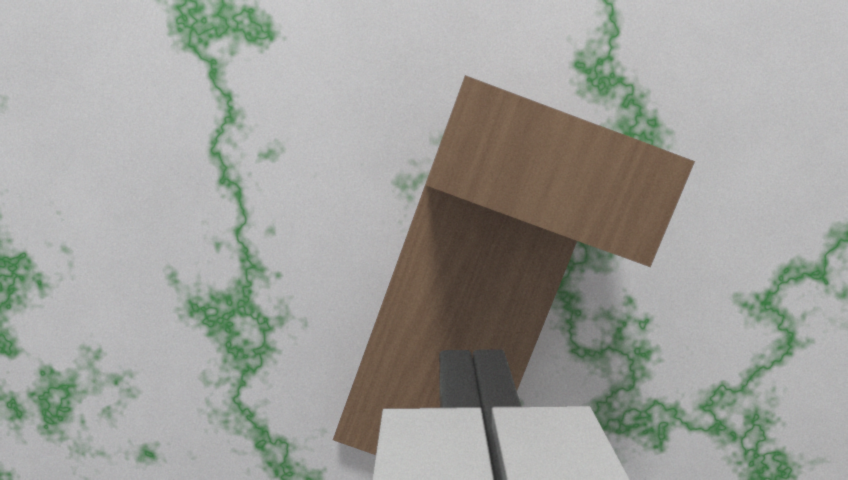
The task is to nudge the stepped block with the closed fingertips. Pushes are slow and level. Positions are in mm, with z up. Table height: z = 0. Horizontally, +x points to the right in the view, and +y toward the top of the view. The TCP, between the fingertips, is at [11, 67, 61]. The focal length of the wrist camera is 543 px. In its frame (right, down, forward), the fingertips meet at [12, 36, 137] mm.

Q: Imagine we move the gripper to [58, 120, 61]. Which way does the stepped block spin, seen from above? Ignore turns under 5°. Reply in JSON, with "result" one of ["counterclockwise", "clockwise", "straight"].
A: {"result": "counterclockwise"}

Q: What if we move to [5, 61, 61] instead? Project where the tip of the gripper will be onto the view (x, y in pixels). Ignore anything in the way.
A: [446, 407]

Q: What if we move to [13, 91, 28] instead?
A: [467, 268]

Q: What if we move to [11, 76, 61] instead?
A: [471, 351]

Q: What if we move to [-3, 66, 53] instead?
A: [416, 376]
